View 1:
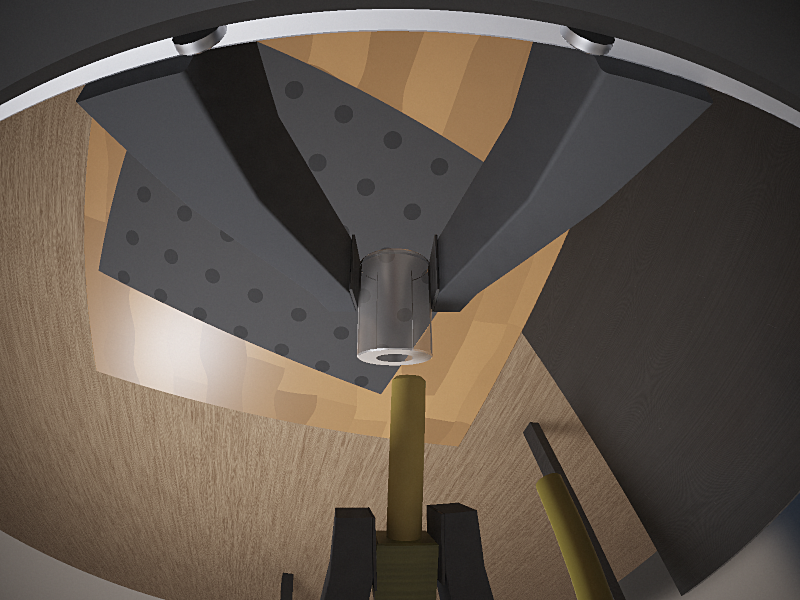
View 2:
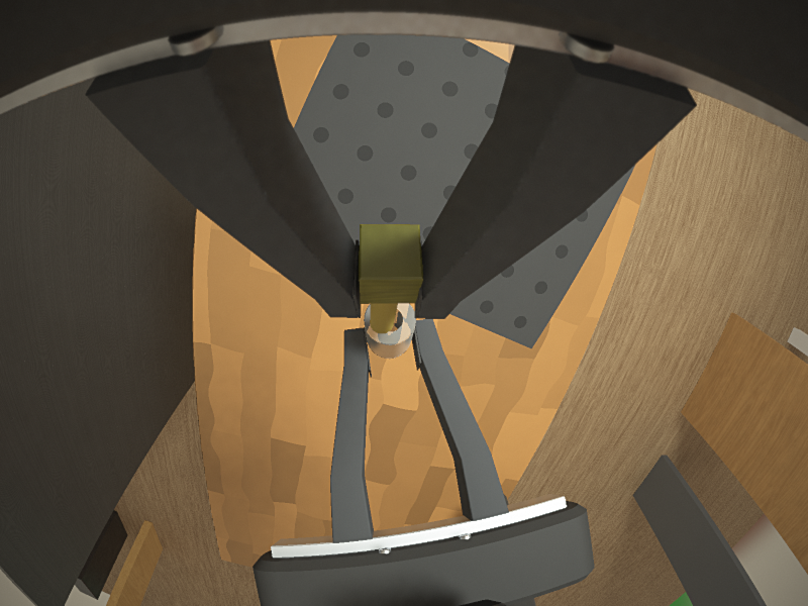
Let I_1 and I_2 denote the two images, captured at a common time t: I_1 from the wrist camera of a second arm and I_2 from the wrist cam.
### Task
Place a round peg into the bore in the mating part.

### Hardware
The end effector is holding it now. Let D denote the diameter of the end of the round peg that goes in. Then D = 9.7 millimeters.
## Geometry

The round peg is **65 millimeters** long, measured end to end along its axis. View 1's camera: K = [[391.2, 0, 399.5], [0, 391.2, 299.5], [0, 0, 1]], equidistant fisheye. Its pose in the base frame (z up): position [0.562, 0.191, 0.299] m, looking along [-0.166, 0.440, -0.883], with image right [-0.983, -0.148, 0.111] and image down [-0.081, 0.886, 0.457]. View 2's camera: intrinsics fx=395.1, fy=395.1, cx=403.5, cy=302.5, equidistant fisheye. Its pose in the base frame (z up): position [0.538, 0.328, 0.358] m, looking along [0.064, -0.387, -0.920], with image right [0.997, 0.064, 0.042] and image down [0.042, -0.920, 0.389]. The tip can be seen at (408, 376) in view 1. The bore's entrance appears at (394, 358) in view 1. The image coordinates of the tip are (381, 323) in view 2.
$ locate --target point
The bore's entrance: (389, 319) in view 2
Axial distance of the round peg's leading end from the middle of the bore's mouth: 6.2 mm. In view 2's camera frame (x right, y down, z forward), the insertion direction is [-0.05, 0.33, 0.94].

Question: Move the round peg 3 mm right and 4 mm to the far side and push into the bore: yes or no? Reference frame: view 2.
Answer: No. Tilt the round peg's tail end 2° left, pivoting on its tip. Then make that move, and push it straight in.
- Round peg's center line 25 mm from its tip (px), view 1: (406, 464)
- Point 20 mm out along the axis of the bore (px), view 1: (395, 425)
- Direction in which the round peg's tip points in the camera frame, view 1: [0.03, -0.94, 0.35]
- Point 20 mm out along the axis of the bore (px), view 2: (390, 304)
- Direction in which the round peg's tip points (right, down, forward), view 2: [-0.09, 0.34, 0.94]
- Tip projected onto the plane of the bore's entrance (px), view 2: (381, 327)
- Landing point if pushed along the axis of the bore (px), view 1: (408, 355)
